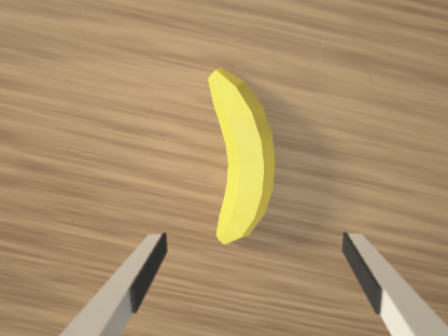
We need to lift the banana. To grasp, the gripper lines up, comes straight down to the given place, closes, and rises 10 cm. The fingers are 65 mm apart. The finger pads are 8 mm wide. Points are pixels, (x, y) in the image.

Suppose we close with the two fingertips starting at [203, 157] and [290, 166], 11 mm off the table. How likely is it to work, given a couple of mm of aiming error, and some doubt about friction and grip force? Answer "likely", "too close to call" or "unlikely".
likely
